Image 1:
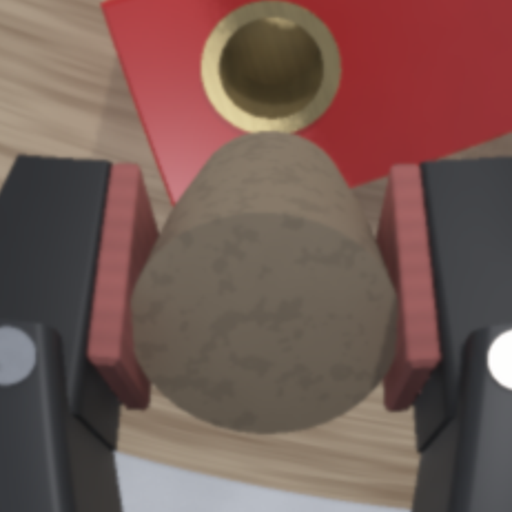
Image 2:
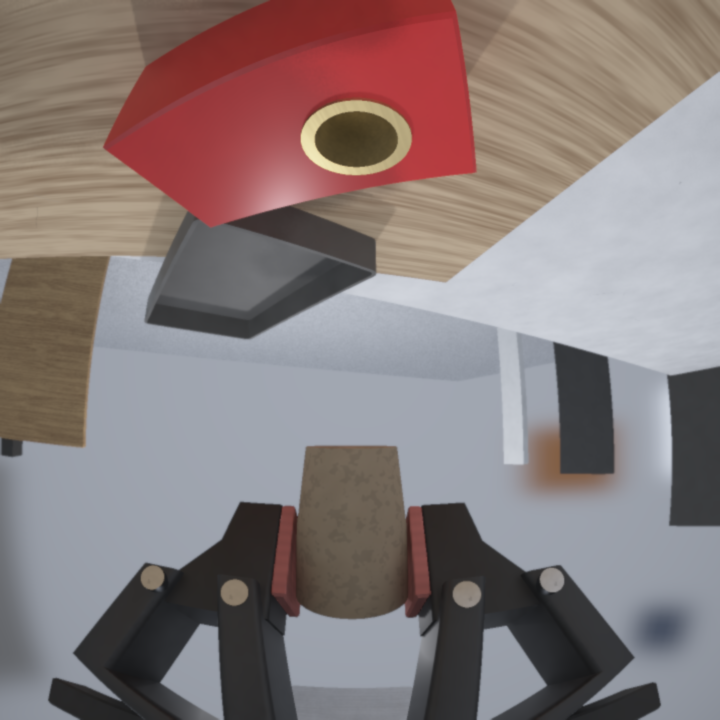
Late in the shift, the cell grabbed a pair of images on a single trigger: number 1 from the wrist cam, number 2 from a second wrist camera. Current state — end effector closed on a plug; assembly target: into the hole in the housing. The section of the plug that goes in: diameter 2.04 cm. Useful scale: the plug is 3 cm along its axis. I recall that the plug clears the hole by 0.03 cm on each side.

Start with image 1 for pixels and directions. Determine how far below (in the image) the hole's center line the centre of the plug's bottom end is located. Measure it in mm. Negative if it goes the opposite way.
-0.4

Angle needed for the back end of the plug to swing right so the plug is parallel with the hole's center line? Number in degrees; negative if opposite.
0

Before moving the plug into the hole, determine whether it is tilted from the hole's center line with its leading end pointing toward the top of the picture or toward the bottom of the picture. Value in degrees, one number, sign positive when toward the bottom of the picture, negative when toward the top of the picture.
0
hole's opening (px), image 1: (271, 69)
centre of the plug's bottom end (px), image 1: (269, 200)
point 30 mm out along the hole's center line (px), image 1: (268, 108)
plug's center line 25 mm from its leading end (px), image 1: (265, 305)
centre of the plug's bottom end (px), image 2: (351, 446)
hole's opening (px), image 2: (356, 141)
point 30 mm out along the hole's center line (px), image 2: (355, 241)
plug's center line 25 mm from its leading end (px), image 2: (351, 573)
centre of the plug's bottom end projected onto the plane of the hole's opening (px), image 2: (352, 142)
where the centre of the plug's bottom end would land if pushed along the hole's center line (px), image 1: (275, 67)
